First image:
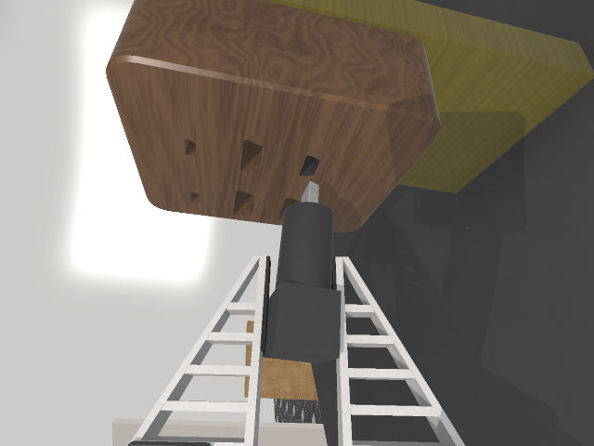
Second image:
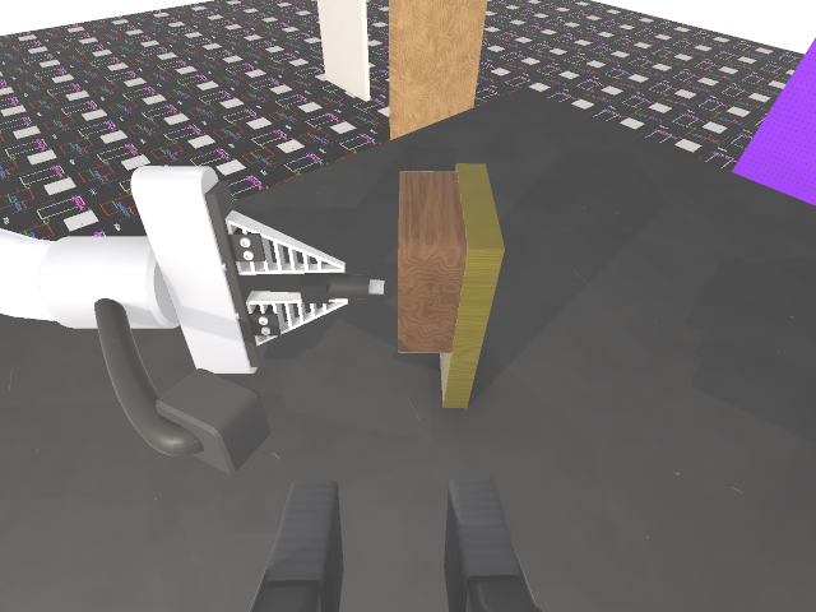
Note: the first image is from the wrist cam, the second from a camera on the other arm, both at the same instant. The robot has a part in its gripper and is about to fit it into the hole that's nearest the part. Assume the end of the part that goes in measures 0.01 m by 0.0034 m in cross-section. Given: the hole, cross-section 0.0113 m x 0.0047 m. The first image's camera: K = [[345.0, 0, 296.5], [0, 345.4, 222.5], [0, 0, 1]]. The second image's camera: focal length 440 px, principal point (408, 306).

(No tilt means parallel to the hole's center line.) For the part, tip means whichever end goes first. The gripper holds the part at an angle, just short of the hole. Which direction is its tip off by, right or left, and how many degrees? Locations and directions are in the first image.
Right, 2.7 degrees
